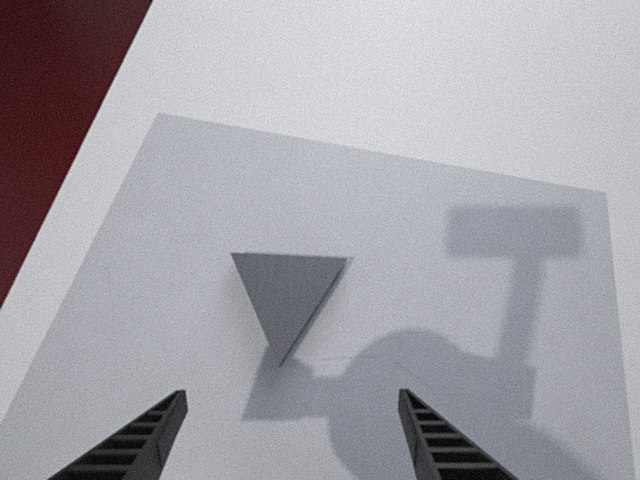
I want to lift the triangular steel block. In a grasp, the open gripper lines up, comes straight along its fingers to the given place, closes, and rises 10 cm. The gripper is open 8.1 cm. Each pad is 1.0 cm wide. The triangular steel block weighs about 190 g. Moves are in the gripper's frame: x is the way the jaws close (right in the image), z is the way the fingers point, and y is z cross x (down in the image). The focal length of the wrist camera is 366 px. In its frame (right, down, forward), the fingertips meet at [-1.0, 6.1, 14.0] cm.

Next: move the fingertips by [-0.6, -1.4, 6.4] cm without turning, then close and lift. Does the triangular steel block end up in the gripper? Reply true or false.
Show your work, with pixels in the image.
Open fingertips: [213, 294] and [363, 293]
Their height above the table: 1.1 cm
Way in: clear.
The fingers overlap it by 0.6 cm from their tips.
They meet a corner or a slope.
That's too steep for friction to hold.
Answer: false

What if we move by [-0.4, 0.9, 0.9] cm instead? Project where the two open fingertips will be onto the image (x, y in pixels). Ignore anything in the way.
[187, 403] and [383, 402]

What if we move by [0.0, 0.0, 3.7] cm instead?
[213, 346] and [382, 345]

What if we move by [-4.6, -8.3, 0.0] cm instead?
[14, 183] and [269, 183]

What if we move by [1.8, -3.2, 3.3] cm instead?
[244, 289] and [426, 288]
